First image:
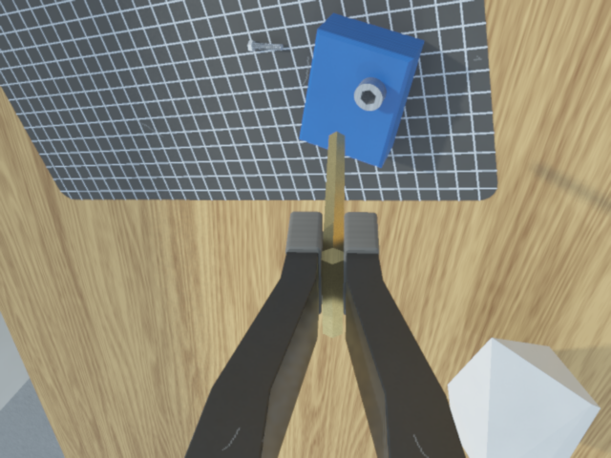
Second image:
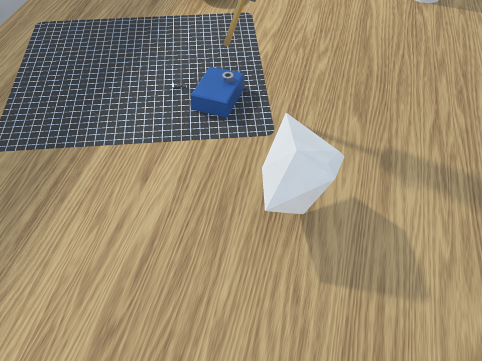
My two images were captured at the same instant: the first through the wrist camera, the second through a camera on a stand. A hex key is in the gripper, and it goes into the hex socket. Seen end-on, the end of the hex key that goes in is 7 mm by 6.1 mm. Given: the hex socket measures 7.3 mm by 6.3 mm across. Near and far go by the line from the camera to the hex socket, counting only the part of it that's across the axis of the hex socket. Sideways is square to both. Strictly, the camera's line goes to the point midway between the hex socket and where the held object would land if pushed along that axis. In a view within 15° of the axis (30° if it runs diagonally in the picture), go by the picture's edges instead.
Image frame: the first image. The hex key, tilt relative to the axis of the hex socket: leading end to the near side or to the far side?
Far side

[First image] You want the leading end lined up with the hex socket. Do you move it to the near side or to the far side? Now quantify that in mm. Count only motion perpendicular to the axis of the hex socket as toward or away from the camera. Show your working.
The first image: leading end at (336, 139), hex socket at (368, 97)
The second image: leading end at (226, 44), hex socket at (227, 75)
Let g be the gap along the axis, d the offset away from the first image's camera, and s the offset to the right in the first image
s ≈ -1.2 mm
In the first image it looks 19.0 mm out along the axis: 0.51 g + 0.86 d = 19.0
In the second image it looks 31.2 mm out along the axis: 0.81 g - 0.46 d - 0.37 s = 31.2
Solving: g = 37.8 mm, d = -0.3 mm
Answer: 0.3 mm to the far side

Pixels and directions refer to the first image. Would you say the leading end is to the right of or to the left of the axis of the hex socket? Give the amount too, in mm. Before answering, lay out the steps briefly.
Leading end at (336, 139), hex socket at (368, 97)
Gap along the axis ≈ 37.9 mm
Pushed straight in, it lands at (365, 95)
Its miss has a component of 2.9 px left
Scale that way ≈ 2.36 px/mm
Offset = 2.9 / 2.36 = 1.2 mm
Answer: 1.2 mm left

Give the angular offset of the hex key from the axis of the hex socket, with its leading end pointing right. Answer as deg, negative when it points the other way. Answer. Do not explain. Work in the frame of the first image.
-15
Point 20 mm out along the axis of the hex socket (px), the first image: (353, 119)
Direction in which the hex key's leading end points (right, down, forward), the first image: [0.07, -0.61, 0.79]
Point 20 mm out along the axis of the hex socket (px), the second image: (227, 59)
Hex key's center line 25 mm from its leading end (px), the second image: (233, 24)
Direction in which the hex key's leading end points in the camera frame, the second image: [-0.31, 0.63, 0.71]
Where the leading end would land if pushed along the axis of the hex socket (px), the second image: (227, 74)
